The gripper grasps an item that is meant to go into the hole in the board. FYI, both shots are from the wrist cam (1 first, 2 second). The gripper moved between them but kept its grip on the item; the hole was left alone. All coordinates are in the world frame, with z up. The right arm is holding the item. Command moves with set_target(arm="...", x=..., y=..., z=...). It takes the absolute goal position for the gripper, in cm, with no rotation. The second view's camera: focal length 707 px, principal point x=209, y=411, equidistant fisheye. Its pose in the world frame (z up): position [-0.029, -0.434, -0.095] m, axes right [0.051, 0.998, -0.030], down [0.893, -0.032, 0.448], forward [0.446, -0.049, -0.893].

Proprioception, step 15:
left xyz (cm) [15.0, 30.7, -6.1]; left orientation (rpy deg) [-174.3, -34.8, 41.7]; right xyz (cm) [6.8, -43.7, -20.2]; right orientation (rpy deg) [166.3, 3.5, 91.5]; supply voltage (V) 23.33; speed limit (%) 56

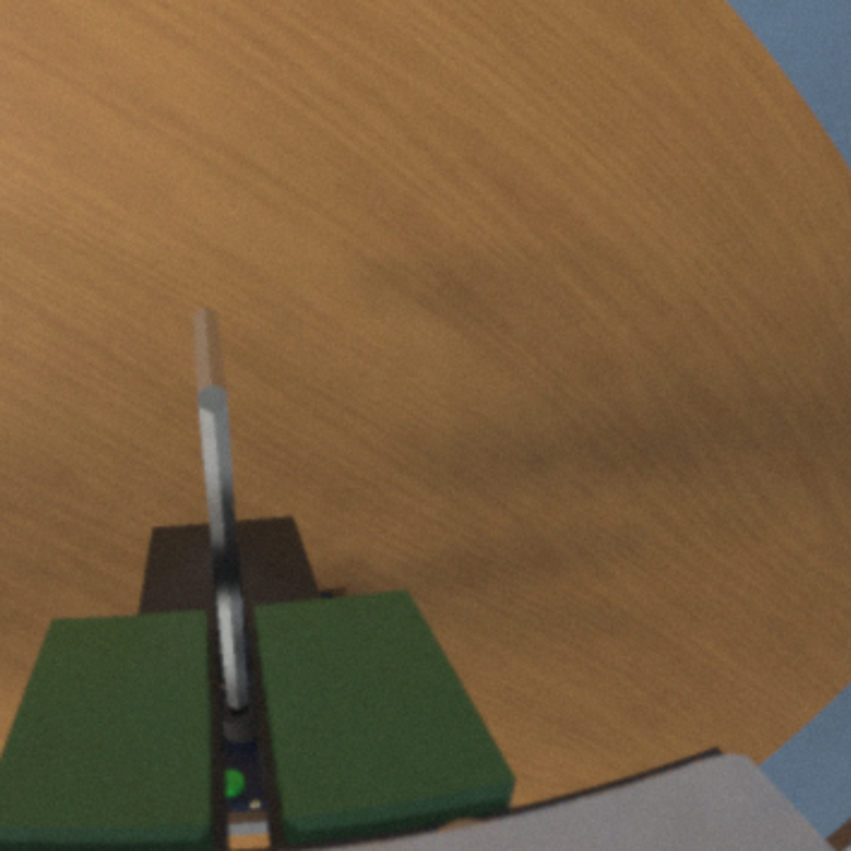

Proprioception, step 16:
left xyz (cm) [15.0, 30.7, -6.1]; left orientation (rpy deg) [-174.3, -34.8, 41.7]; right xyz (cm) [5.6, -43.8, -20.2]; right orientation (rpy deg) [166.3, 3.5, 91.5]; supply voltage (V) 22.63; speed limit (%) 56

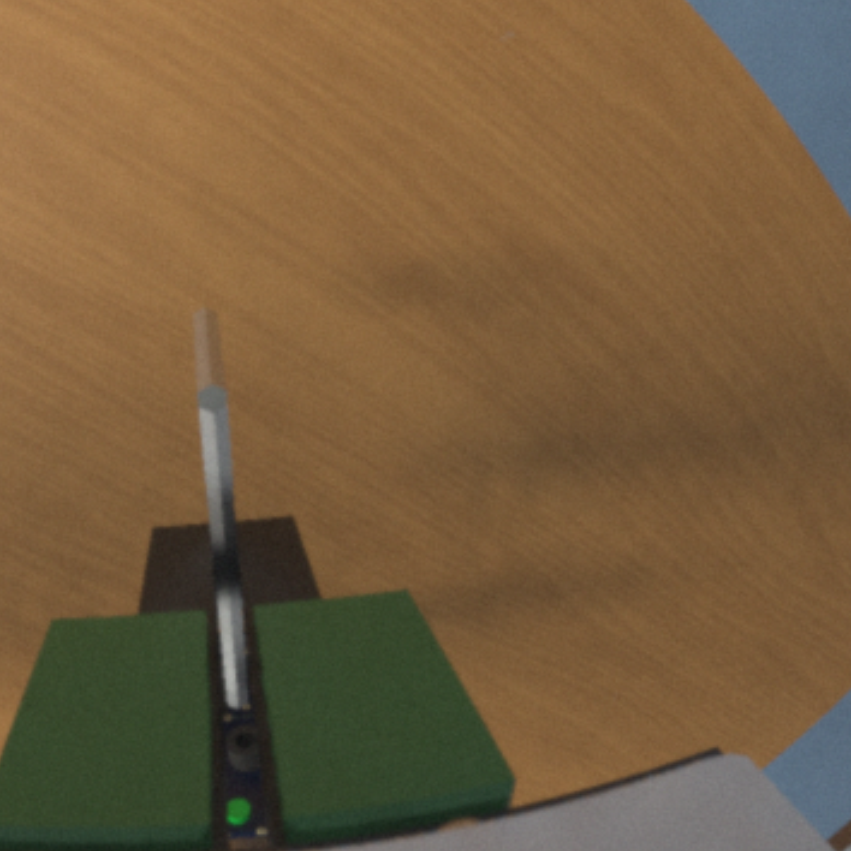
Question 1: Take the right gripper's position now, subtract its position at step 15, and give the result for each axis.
[-1.2, -0.1, 0.0]
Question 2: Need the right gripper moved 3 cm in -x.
set_target(arm="right", x=2.6, y=-43.8, z=-20.2)
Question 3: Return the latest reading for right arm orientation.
[166.3, 3.5, 91.5]
